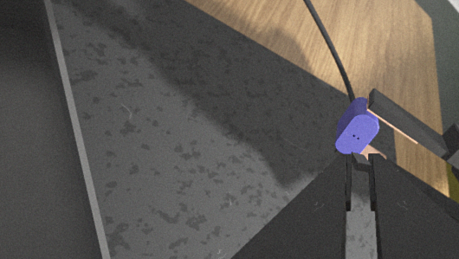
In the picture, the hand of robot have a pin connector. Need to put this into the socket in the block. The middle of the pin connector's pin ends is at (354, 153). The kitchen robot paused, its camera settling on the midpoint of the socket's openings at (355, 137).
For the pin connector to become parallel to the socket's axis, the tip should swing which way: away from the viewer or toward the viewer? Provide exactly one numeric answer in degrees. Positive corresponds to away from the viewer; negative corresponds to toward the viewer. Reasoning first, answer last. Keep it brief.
Tip at (354, 153)
20 mm back along its center line: (361, 164)
If it were straight, that would be at (354, 177)
The difference has a component of 11.4 px toward the viewer
At about 1.86 px/mm, that's 11.4 / 1.86 = 6.1 mm
Its rear end leans asin(6.1 / 20) = 18° that way, so its tip points away from the viewer
Answer: -18
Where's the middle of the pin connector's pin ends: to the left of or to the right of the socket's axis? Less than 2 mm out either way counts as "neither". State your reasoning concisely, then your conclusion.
Tip at (354, 153), socket at (355, 137)
Gap along the axis ≈ 12.0 mm
Pushed straight in, it lands at (354, 140)
Its miss has a component of 1.0 px to the left
Scale that way ≈ 1.88 px/mm
Offset = 1.0 / 1.88 = 0.5 mm
Answer: neither
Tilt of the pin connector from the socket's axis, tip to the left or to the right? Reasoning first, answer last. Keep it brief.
Tip at (354, 153)
20 mm back along its center line: (361, 164)
If it were straight, that would be at (354, 177)
The difference has a component of 7.4 px to the right
At about 2.3 px/mm, that's 7.4 / 2.3 = 3.2 mm
Its rear end leans asin(3.2 / 20) = 9° that way, so its tip points to the left
Answer: Left
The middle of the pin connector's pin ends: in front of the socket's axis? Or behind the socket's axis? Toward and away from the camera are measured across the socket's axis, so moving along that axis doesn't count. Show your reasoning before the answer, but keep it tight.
Tip at (354, 153), socket at (355, 137)
Gap along the axis ≈ 12.0 mm
Pushed straight in, it lands at (354, 140)
Its miss has a component of 3.8 px away from the viewer
Scale that way ≈ 1.64 px/mm
Offset = 3.8 / 1.64 = 2.3 mm
Answer: Behind
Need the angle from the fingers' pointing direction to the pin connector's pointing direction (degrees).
25°
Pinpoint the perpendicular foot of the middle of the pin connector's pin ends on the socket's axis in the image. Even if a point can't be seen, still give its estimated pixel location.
(355, 149)
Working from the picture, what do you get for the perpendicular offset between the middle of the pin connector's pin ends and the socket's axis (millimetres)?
2.3 mm
